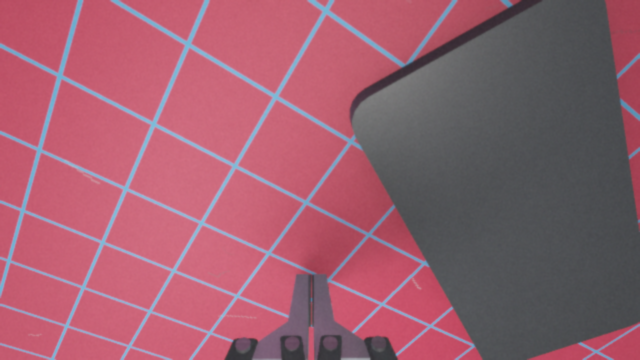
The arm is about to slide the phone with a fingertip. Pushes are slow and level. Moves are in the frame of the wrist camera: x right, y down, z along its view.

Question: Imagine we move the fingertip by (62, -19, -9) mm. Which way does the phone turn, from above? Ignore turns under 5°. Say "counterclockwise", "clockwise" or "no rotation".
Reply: no rotation
